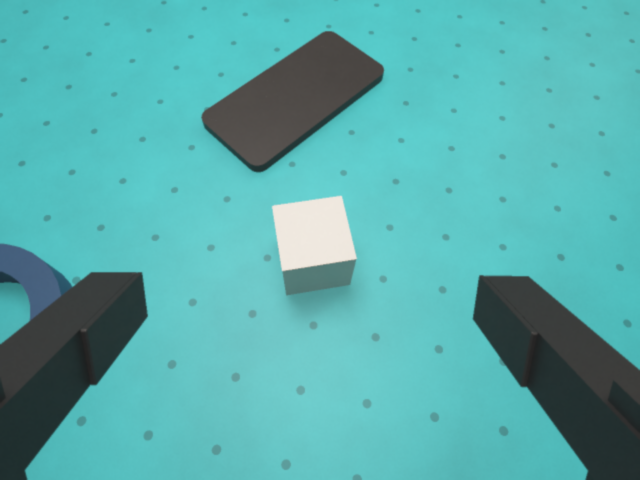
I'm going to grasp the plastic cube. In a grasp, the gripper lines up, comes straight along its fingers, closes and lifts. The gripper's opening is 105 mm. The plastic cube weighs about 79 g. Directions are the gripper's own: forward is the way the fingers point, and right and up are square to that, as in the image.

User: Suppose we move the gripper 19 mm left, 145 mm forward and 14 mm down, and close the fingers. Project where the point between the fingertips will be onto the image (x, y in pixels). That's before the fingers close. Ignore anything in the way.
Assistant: (283, 216)

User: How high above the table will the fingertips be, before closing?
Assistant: 34 mm

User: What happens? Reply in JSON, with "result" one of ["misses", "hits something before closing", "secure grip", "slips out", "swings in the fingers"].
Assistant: {"result": "secure grip"}

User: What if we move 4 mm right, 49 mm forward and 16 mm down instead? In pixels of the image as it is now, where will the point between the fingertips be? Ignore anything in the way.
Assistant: (321, 278)

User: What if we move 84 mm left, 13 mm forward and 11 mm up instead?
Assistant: (64, 247)
